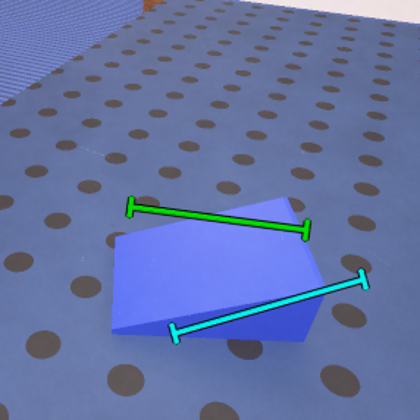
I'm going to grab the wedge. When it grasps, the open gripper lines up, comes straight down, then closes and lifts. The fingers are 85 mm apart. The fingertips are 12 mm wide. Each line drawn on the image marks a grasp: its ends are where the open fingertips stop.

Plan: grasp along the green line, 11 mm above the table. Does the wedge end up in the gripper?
No.
